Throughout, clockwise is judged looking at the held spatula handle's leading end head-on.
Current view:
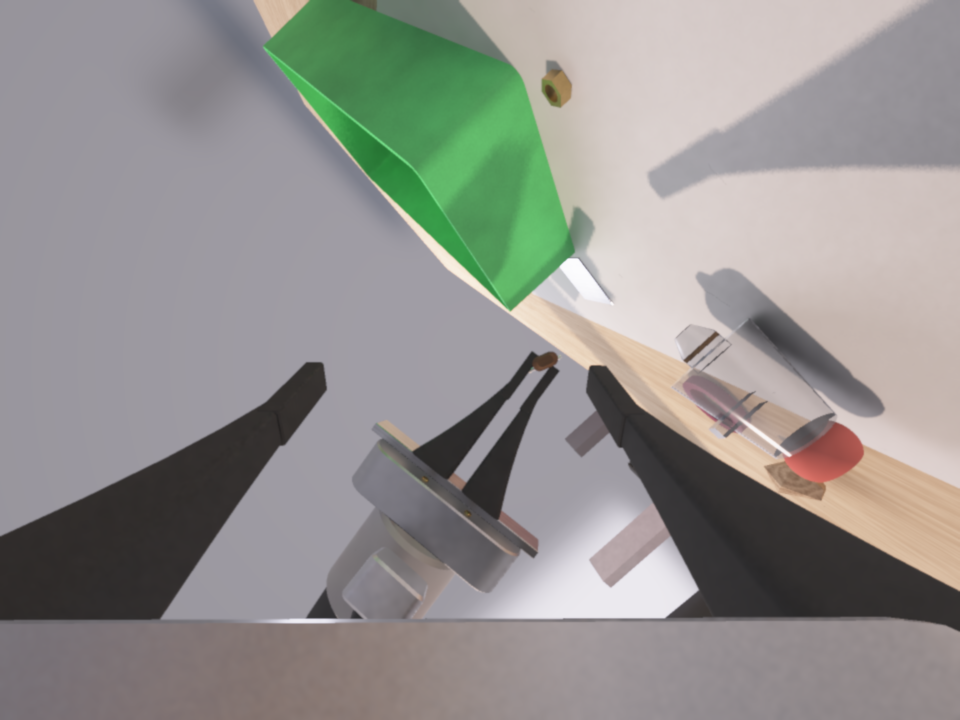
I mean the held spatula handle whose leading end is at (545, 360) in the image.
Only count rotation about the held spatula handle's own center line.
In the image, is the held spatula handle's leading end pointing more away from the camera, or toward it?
toward
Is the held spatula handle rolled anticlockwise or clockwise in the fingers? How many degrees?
29° clockwise
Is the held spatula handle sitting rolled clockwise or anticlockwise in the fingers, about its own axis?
clockwise
